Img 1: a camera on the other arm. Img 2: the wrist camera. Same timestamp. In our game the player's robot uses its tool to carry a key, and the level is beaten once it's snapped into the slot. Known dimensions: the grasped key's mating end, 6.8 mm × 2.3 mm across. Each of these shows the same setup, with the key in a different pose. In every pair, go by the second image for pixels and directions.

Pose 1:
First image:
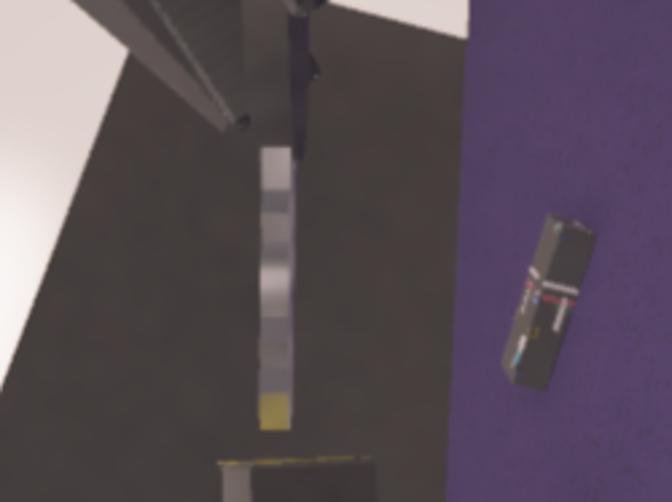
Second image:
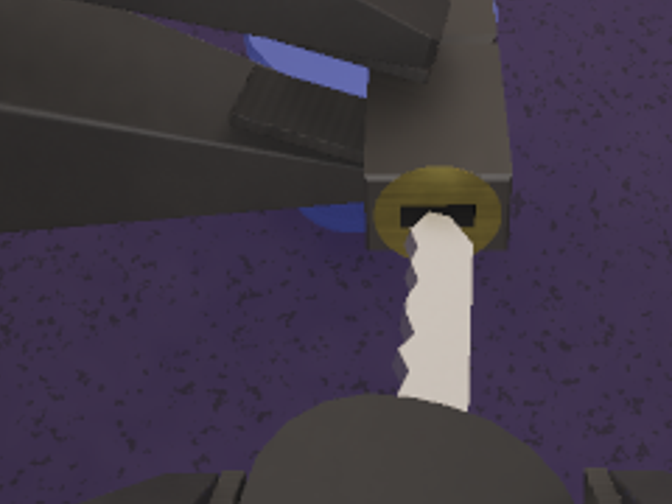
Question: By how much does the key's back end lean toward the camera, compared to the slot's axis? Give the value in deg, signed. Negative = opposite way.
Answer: -2
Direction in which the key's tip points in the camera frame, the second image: [0.05, -0.65, 0.76]

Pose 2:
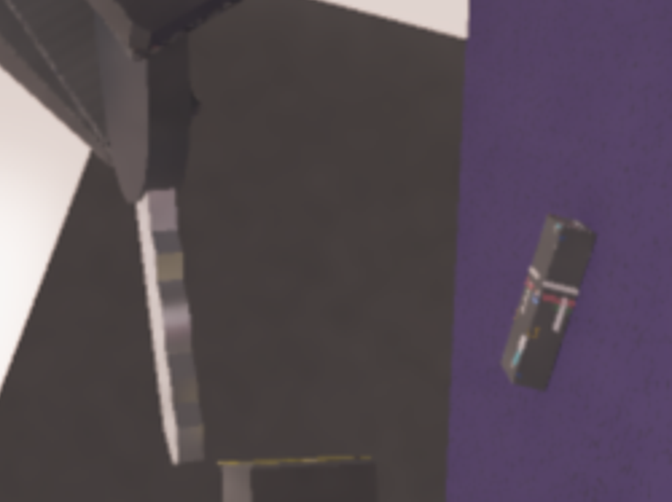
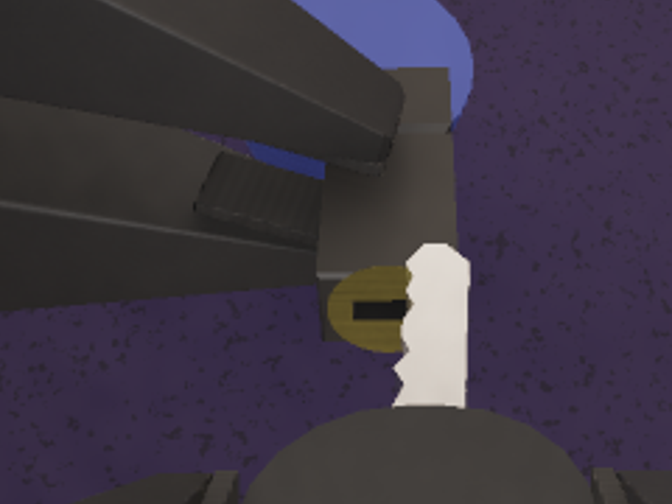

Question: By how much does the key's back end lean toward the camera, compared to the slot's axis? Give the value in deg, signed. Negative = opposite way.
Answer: +6

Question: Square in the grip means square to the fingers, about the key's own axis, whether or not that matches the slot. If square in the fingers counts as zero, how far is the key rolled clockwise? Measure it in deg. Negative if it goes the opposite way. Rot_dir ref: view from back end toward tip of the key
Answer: -4
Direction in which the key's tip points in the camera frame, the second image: [0.05, -0.54, 0.84]

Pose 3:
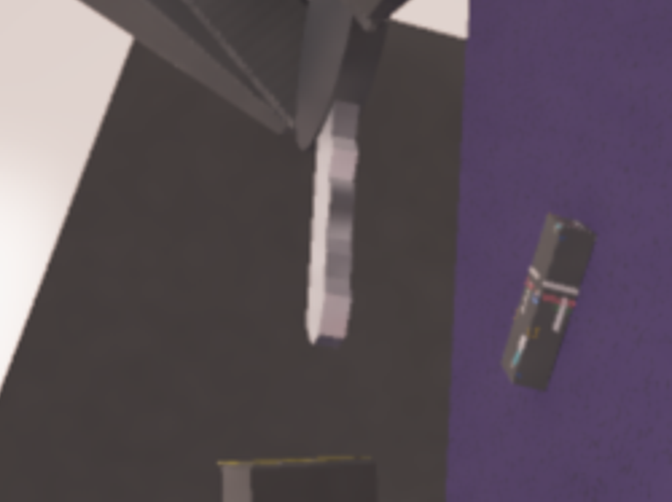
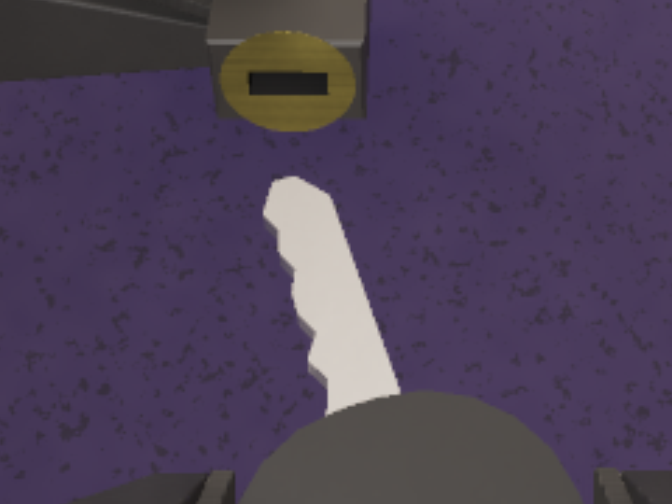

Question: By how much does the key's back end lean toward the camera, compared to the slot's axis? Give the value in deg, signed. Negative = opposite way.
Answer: -7
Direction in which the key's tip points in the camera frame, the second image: [-0.33, -0.78, 0.53]

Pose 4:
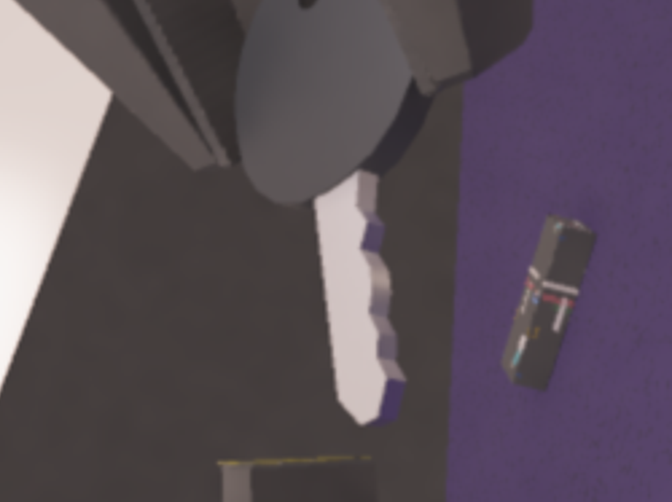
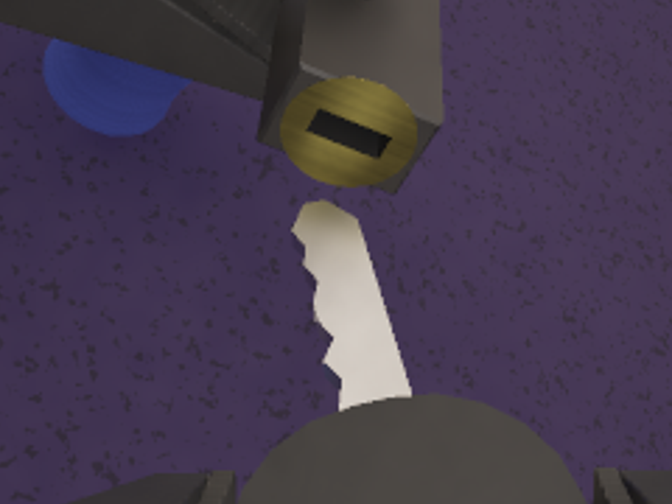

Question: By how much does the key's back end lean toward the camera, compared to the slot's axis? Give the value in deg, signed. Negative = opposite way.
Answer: -6

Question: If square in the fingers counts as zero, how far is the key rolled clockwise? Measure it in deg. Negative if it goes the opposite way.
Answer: +1
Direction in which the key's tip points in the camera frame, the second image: [-0.26, -0.69, 0.67]

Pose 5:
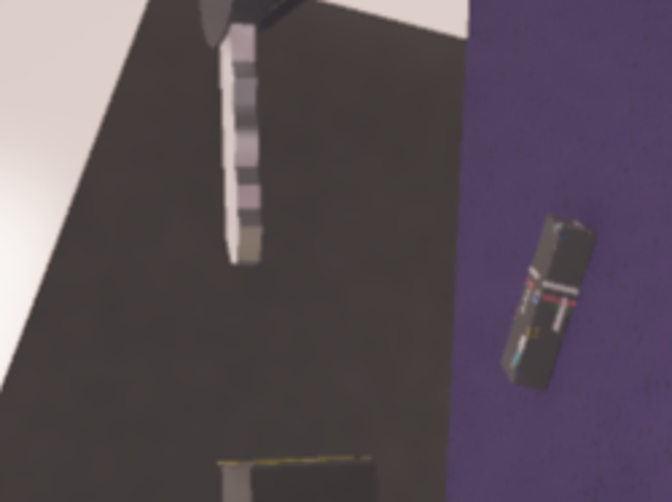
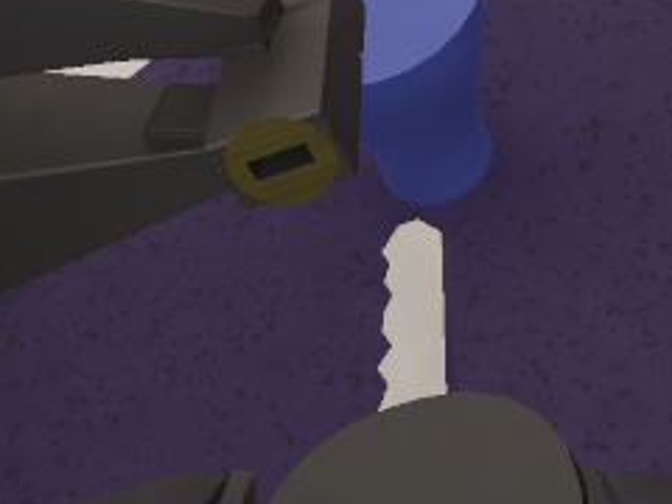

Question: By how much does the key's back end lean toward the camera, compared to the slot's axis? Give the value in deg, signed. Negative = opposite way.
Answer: 0
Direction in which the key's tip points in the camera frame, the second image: [-0.01, -0.62, 0.79]
